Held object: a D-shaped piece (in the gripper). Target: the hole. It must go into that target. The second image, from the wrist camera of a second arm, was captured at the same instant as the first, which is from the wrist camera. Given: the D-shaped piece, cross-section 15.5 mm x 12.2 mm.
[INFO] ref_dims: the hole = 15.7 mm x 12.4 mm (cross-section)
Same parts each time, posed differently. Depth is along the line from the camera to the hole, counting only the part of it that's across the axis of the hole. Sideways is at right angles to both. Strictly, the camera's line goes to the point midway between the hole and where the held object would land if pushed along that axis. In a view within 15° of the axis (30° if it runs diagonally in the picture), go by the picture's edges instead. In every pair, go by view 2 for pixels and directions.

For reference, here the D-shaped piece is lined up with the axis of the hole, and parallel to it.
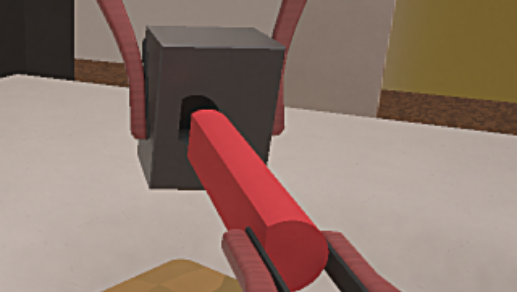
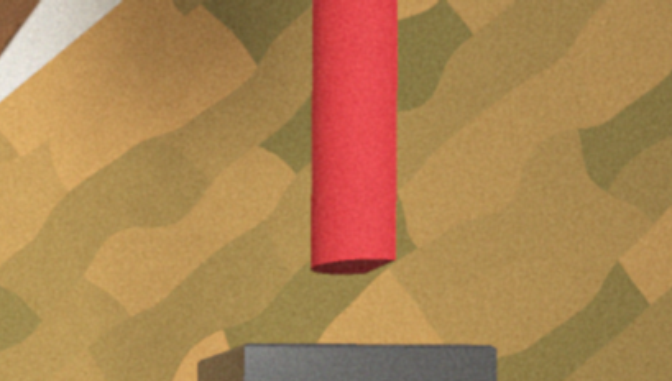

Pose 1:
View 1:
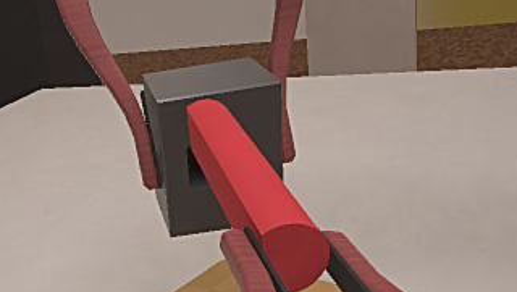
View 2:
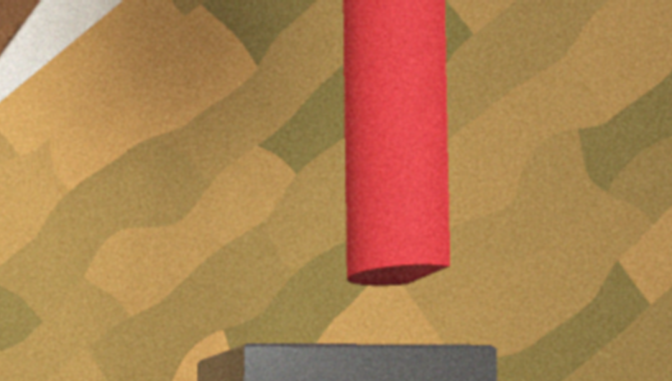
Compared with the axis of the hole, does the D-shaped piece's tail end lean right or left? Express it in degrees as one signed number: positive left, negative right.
+1
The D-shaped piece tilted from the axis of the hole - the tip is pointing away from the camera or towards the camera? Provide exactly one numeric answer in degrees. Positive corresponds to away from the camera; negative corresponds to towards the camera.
-2
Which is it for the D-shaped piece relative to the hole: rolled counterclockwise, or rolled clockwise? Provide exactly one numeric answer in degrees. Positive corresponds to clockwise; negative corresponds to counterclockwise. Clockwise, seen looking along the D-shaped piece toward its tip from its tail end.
-3
